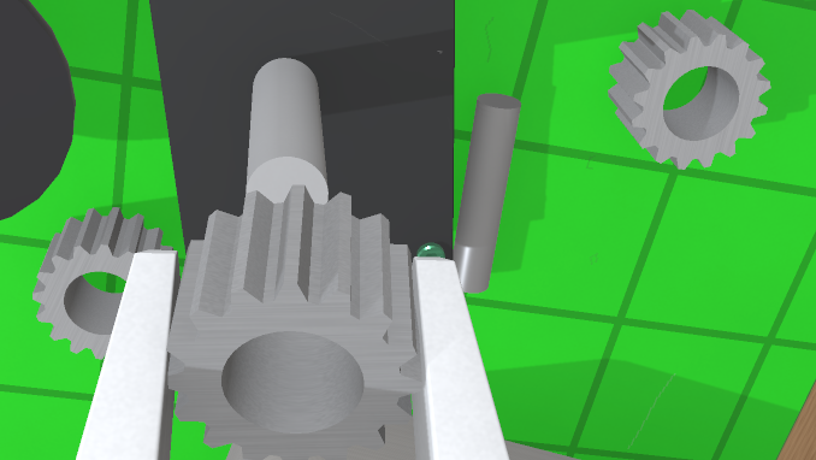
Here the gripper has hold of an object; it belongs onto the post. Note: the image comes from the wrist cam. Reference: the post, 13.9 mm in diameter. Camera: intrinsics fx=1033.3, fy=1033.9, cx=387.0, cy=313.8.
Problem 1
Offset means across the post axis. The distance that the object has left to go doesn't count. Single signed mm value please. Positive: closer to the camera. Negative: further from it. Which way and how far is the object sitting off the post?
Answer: 3.7

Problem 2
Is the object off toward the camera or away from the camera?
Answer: toward the camera

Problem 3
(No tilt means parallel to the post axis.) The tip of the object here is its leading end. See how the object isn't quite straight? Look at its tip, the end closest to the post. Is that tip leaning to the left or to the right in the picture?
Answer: Right

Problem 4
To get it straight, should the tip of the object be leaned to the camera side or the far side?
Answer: Lean it 9.2° to the far side.

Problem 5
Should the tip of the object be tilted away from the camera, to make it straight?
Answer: Yes

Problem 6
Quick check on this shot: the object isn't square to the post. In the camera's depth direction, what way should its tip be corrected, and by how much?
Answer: Away from the camera, 9.2°

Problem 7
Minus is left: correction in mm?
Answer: -1.6 mm
